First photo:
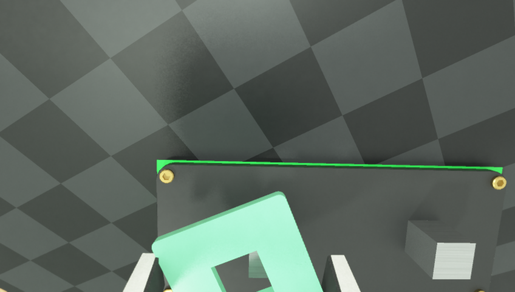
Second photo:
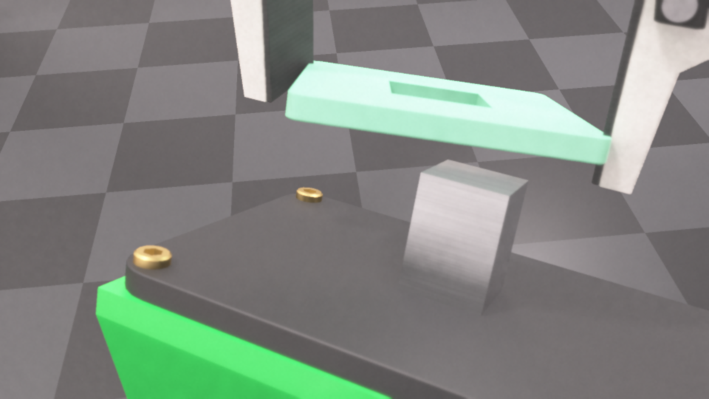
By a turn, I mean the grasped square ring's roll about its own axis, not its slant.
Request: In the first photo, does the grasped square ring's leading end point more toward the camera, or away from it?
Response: away
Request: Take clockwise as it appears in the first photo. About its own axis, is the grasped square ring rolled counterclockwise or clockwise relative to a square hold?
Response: counterclockwise
